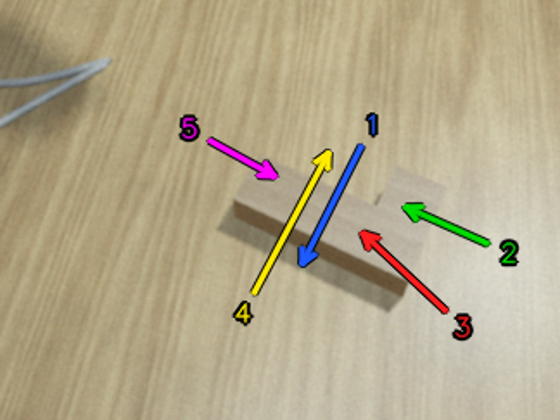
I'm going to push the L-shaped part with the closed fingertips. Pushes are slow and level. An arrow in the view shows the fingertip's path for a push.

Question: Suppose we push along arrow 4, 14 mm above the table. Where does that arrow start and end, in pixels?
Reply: From (254, 292) to (328, 153)

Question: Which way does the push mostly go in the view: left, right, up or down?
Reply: up

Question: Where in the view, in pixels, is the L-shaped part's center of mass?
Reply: (347, 219)

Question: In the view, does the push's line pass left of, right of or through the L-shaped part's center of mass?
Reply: Left of it

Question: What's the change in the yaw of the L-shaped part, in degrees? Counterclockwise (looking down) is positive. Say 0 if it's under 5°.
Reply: -53
